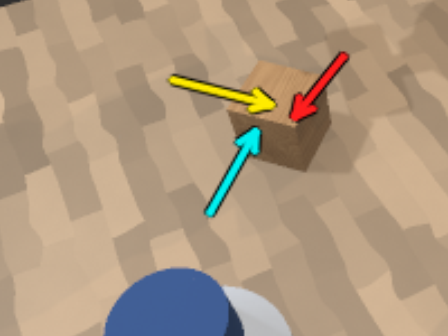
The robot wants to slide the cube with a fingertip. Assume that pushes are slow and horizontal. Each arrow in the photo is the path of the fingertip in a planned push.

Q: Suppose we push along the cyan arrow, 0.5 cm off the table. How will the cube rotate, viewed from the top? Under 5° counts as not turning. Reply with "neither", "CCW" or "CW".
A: CW
